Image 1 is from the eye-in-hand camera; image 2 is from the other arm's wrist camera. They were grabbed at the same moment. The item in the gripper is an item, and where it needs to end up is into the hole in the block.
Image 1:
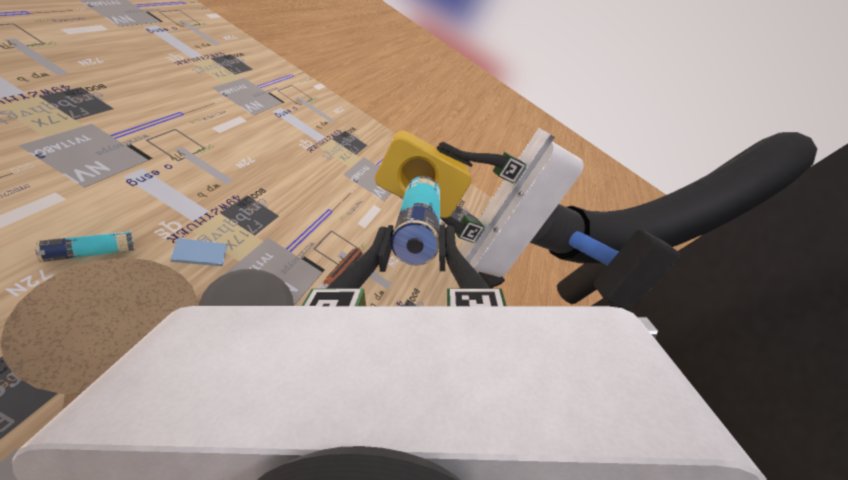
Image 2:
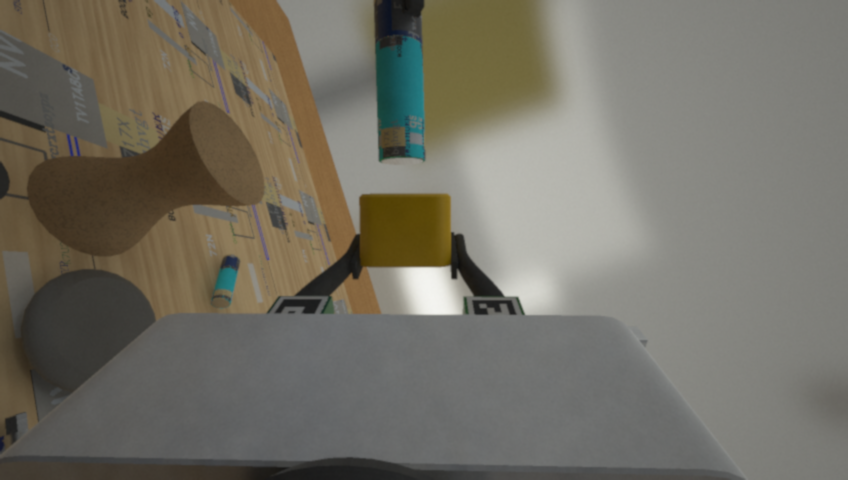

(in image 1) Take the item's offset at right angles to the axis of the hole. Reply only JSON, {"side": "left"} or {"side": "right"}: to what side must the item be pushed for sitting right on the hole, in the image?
{"side": "left"}
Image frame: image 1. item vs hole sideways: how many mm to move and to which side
4 mm, left
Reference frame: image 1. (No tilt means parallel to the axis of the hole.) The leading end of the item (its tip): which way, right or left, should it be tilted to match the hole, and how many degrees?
Left, 2.4°
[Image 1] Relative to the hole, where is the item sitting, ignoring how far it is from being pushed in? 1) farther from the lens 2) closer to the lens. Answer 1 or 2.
1
